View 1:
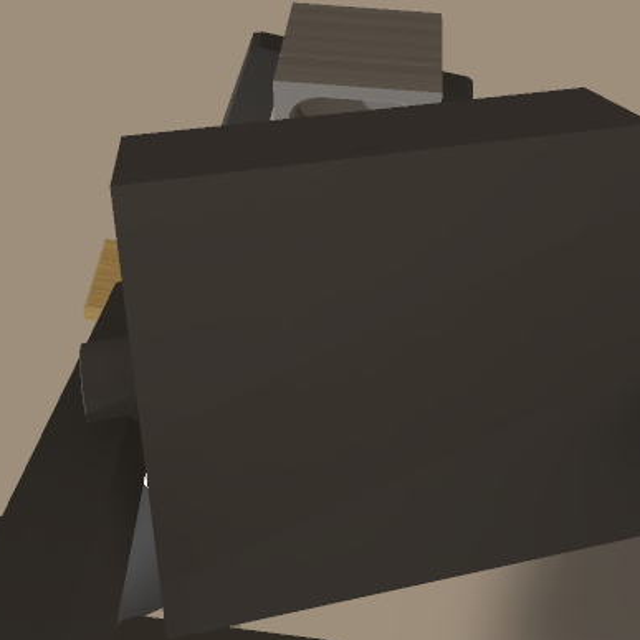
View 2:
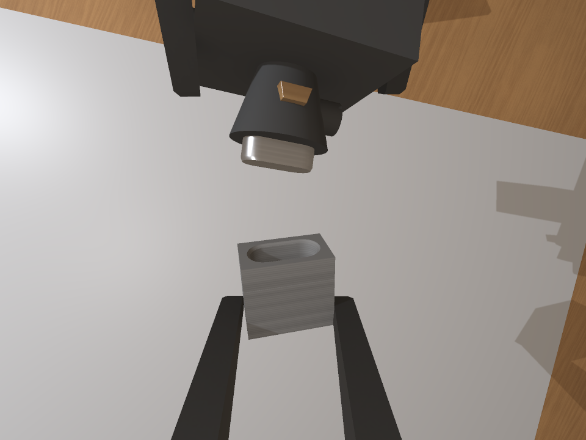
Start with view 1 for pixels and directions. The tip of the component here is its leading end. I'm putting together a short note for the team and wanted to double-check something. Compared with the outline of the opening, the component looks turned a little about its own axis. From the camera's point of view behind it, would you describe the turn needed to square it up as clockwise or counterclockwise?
Clockwise
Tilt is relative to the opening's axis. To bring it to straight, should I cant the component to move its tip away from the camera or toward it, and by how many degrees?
Tip toward the camera, 25°
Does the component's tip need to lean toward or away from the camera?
It needs to lean toward the camera.
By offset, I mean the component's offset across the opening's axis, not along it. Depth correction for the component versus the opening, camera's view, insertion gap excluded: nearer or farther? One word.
farther
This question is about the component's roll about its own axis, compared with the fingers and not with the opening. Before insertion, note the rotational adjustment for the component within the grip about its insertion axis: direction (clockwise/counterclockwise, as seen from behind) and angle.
Clockwise, 3°
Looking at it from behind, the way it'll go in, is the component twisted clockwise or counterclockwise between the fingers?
counterclockwise
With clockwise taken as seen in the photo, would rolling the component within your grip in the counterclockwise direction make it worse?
Yes
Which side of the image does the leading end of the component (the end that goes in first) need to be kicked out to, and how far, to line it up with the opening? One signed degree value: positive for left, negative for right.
-12°
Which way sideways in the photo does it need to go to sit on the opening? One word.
right
